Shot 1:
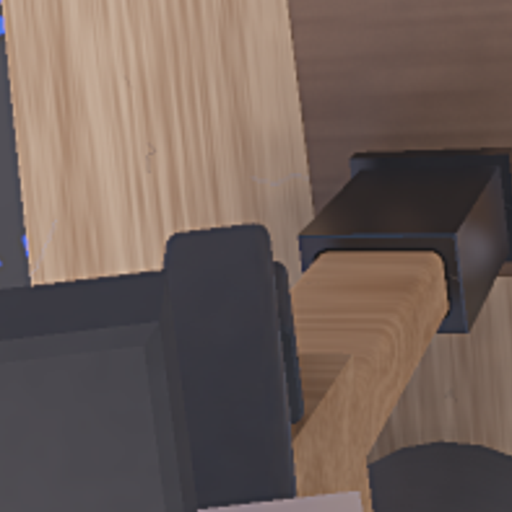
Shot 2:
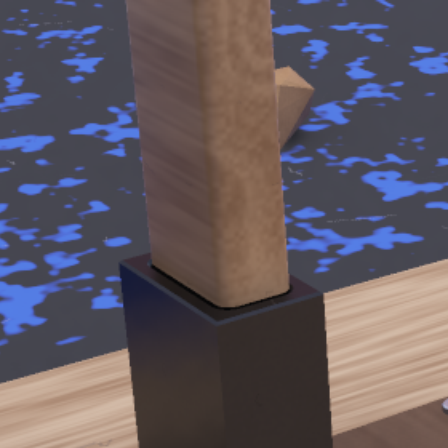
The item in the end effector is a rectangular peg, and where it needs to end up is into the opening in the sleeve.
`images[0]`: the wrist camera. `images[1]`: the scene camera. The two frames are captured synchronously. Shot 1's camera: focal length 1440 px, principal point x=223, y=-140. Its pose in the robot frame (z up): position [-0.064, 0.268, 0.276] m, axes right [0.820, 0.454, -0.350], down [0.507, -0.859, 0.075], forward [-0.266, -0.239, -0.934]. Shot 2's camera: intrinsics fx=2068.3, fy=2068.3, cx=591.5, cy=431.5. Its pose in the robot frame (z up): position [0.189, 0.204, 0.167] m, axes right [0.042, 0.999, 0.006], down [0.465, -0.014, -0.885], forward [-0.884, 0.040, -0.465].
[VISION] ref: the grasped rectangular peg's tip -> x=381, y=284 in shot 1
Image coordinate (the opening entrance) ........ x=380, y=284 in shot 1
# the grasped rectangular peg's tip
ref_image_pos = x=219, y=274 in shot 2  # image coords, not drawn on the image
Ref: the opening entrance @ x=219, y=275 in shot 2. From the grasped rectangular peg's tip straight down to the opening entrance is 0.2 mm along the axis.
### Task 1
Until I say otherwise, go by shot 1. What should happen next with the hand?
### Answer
It's lined up and straight, so push it straight in.
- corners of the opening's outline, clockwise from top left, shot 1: x=313, y=251, x=441, y=250, x=450, y=318, x=321, y=317
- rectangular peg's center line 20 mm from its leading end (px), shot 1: x=348, y=332
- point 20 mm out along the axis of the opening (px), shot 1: x=347, y=331
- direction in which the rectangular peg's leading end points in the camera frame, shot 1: [0.35, -0.07, 0.93]
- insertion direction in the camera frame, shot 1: [0.35, -0.07, 0.93]
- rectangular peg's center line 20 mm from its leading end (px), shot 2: x=207, y=133
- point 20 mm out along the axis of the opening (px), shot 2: x=207, y=134
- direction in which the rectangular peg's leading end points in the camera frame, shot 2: [-0.01, 0.88, 0.47]
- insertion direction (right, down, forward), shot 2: [-0.01, 0.89, 0.46]
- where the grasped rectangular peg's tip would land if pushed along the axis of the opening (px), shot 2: x=219, y=275
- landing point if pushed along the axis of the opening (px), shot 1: x=381, y=284
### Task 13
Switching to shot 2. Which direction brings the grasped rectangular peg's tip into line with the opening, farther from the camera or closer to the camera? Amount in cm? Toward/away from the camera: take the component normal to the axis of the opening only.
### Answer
0.0 cm
